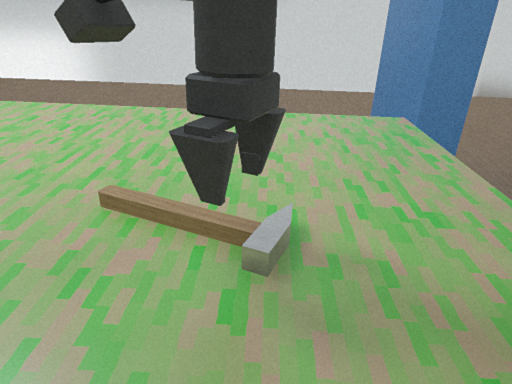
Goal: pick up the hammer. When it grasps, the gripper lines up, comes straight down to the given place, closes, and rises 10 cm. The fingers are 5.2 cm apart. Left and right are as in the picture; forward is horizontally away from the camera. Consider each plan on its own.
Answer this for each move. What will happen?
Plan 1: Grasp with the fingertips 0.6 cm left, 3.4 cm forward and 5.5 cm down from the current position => It's held firmly, and lifts cleanly.
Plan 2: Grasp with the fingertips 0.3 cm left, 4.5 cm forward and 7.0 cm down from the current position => A finger hits the table on the way in.
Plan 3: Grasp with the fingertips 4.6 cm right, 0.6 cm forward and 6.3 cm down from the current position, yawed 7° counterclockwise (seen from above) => A finger hits the hammer on the way in.
